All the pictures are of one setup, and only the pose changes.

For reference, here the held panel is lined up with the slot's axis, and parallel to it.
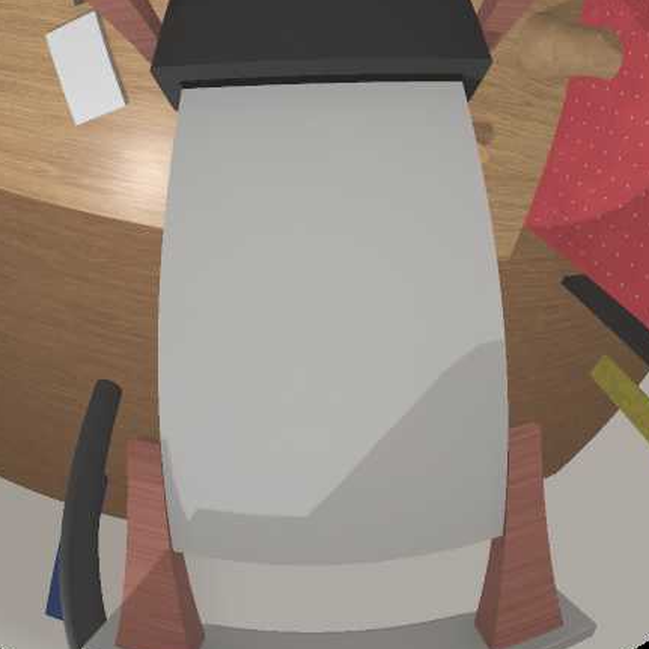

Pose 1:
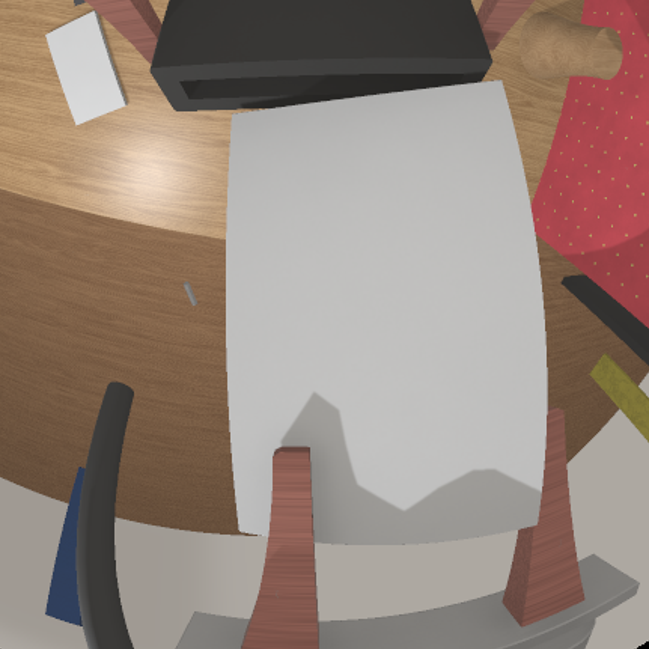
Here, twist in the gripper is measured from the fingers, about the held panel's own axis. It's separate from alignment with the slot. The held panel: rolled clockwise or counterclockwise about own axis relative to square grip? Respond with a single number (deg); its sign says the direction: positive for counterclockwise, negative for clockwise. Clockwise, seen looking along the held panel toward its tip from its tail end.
12
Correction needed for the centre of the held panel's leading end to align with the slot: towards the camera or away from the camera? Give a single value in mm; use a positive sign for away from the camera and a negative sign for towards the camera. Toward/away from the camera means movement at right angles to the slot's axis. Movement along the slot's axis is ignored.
-3.9
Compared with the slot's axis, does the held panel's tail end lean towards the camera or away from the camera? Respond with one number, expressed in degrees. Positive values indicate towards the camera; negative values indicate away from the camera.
-3
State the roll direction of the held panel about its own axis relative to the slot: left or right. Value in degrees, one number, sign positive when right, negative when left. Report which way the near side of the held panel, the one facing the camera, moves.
-12
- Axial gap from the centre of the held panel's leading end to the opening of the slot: 2.8 mm

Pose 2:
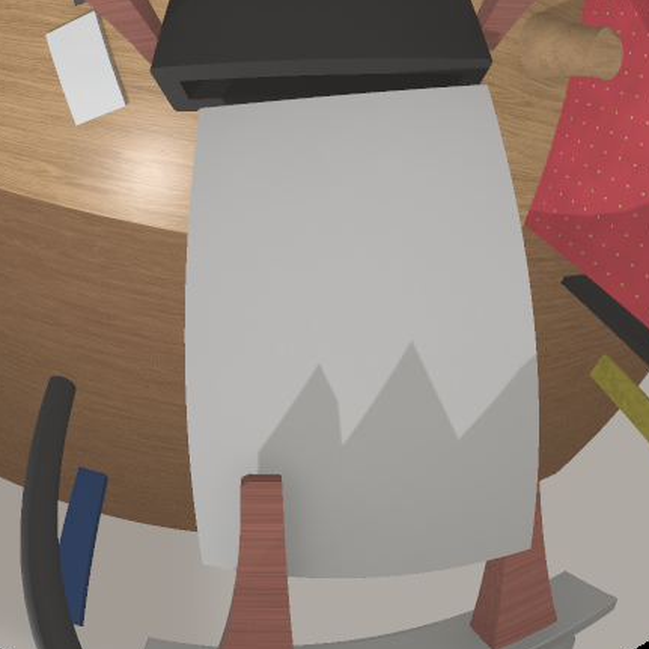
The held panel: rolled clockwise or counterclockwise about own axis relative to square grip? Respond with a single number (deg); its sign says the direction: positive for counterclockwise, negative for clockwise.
14
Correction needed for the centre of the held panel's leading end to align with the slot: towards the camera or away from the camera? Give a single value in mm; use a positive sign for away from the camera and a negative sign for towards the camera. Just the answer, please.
0.8
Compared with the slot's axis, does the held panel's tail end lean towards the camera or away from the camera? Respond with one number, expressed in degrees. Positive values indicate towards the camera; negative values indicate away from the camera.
0
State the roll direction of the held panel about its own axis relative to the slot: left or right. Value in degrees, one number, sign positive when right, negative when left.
-6
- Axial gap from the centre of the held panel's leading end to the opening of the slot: 5.1 mm

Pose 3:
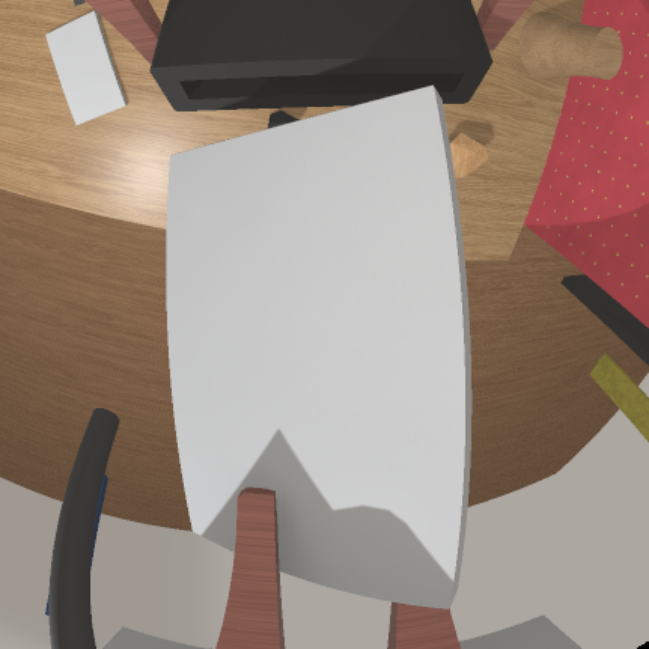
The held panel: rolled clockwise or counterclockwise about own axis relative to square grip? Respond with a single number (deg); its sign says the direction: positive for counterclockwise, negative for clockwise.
29
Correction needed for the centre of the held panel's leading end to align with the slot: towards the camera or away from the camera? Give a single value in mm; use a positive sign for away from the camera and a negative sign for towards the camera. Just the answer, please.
2.8
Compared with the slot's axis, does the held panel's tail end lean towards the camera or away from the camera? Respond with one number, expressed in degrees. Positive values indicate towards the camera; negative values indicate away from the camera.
-6
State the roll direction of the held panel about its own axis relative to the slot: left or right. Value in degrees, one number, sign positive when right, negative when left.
-30
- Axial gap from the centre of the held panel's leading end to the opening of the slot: 12.6 mm

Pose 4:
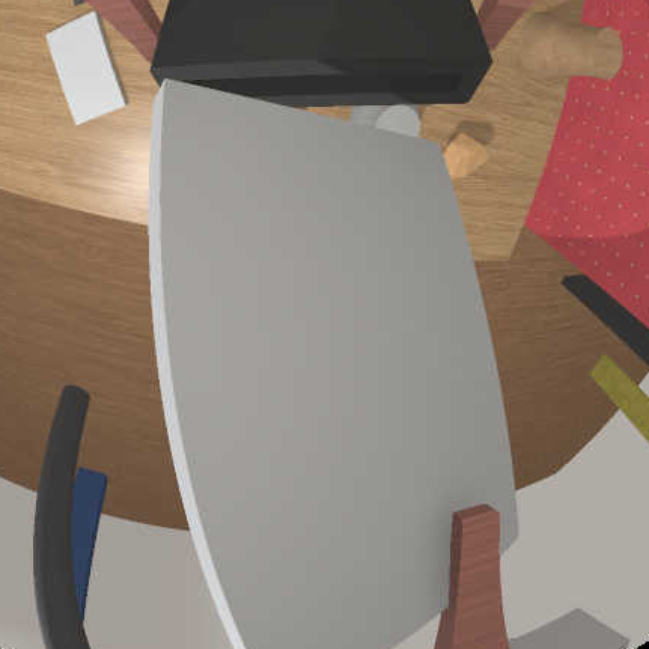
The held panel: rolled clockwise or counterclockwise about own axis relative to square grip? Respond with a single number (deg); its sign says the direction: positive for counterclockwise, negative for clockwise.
-31
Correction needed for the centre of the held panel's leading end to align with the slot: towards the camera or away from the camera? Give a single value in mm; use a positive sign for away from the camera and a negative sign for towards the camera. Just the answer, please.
8.1
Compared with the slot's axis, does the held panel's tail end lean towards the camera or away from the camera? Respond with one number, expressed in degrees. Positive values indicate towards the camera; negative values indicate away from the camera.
1
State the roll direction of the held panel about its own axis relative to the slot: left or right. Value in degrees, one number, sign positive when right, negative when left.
37
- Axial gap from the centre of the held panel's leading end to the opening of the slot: 14.3 mm

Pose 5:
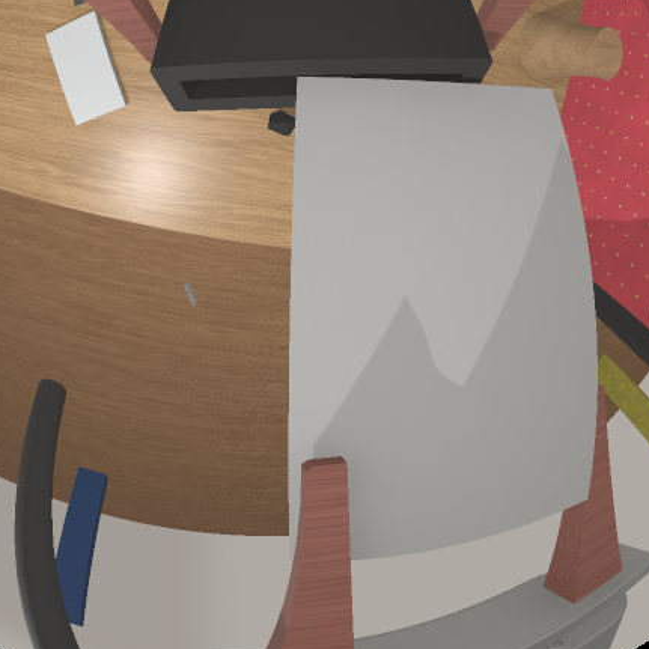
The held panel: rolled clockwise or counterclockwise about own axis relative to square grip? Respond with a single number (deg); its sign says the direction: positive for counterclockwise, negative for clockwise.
9
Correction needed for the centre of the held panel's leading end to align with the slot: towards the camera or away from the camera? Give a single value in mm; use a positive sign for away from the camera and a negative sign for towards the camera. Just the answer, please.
-5.5
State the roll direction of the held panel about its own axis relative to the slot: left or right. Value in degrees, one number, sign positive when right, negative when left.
2
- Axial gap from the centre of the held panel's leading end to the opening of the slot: 1.3 mm

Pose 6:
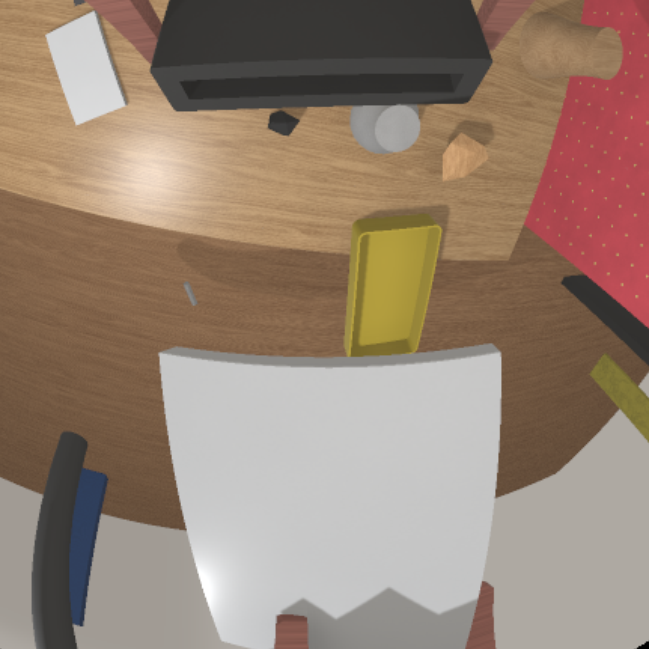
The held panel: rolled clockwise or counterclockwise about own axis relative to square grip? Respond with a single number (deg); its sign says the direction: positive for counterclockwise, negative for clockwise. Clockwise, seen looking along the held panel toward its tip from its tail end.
18
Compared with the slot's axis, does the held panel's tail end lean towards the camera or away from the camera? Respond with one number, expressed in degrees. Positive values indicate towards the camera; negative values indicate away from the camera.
-8
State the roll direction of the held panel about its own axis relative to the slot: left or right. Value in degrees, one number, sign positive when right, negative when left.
-12
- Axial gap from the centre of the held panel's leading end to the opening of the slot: 56.1 mm

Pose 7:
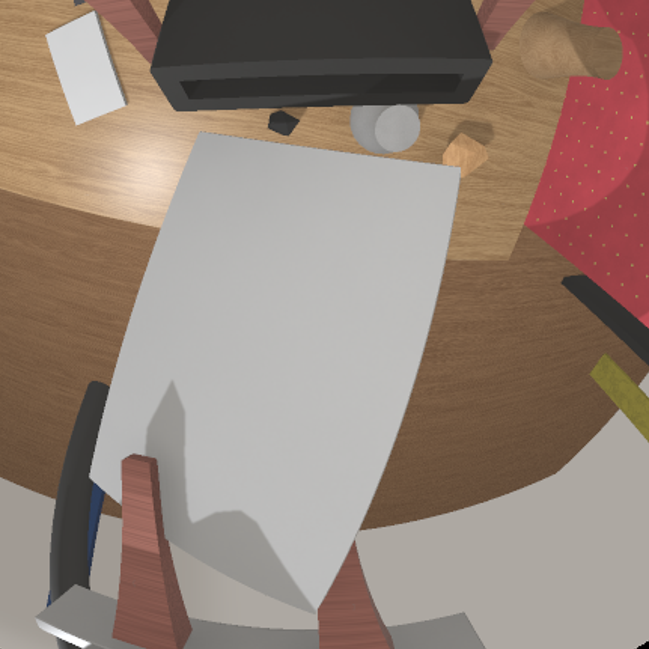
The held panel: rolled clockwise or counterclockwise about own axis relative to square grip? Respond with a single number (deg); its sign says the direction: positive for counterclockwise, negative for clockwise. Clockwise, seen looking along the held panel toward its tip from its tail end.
19
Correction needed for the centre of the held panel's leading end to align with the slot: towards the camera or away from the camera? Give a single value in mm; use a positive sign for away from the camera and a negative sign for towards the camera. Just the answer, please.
-5.6
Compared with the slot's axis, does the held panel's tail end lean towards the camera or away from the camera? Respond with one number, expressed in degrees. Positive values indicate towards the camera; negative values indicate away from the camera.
-2
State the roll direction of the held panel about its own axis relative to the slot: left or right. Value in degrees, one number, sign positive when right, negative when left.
-18
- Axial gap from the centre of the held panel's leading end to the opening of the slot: 13.7 mm
